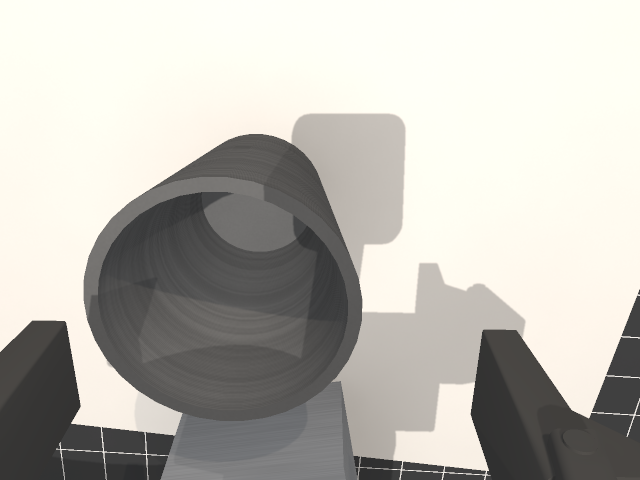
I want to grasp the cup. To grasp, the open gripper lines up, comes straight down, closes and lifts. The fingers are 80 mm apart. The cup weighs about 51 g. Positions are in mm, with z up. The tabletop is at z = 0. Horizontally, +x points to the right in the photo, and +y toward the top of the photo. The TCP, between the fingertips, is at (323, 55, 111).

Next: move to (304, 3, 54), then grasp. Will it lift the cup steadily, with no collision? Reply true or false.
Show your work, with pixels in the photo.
Open fingertips: (107, 396) and (356, 401)
Their height above the table: 54 mm
Way in: clear.
Between the pads: nothing. They close 6 mm to the side of it.
Answer: false

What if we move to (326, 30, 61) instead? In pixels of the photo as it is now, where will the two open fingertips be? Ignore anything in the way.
(162, 337) and (437, 342)

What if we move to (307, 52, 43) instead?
(108, 244) and (370, 249)

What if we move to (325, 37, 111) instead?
(93, 439) and (472, 447)

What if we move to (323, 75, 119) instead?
(38, 298) and (497, 307)
